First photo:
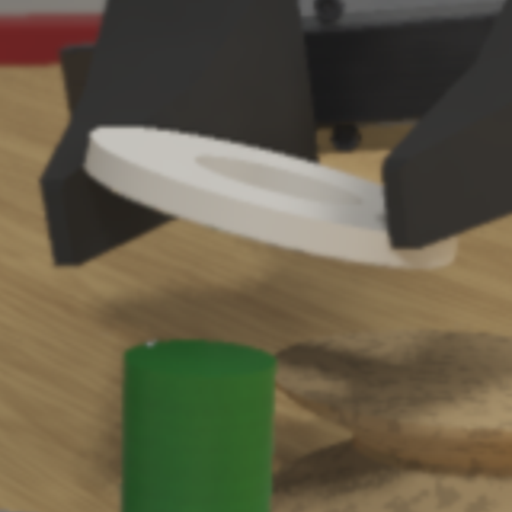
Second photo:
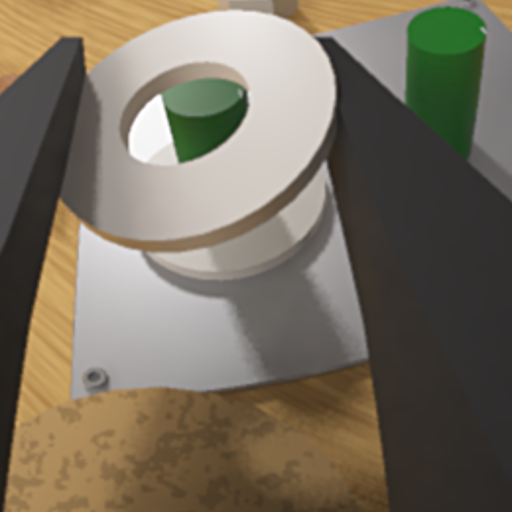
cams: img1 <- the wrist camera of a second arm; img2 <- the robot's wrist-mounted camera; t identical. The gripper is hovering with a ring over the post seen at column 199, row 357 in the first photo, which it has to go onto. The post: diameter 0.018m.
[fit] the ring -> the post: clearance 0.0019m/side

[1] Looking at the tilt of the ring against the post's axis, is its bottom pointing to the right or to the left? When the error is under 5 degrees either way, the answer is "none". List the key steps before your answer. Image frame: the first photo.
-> Bottom at [271, 212]
10 mm back along its center line: [289, 134]
If it were straight, that would be at [274, 132]
The difference has a component of 15.7 px to the right
At about 8.05 px/mm, that's 15.7 / 8.05 = 2.0 mm
Its top leans asin(2.0 / 10) = 12° that way, so its bottom points to the left
So: Left
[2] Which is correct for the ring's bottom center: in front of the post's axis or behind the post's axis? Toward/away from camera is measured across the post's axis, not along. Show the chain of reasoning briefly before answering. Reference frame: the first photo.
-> The first photo: bottom at [271, 212], post at [199, 357]
The second photo: bottom at [192, 126], post at [202, 87]
Let g be the gap along the axis, d the offset away from the first photo's camera, and s the offset to the right in the first photo
s ≈ 8.1 mm
In the first photo it looks 18.6 mm out along the axis: 0.97 g + 0.24 d = 18.6
In the second photo it looks -6.0 mm out along the axis: 0.77 g - 0.62 d - 0.13 s = -6.0
Solving: g = 13.2 mm, d = 24.3 mm
So: Behind
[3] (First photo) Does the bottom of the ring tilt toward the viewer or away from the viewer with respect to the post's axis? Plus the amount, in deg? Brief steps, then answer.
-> If it were straight, the ring would be seen about 80° from end-on
It's seen about 81° from end-on
Its top leans 81 - 80 = 1° away from the viewer, so its bottom points toward the viewer
So: Toward, 1 degree
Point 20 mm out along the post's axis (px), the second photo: [186, 7]
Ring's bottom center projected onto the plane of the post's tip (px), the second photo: [204, 178]
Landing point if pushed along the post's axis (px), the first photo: [267, 314]
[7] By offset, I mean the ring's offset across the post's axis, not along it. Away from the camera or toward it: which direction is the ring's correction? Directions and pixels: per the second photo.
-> Away from the camera.
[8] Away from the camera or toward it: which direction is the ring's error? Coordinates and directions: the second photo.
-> Toward the camera.
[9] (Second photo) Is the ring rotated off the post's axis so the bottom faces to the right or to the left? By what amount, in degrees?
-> Right, 11 degrees
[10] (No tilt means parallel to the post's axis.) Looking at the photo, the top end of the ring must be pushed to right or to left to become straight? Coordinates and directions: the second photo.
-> right
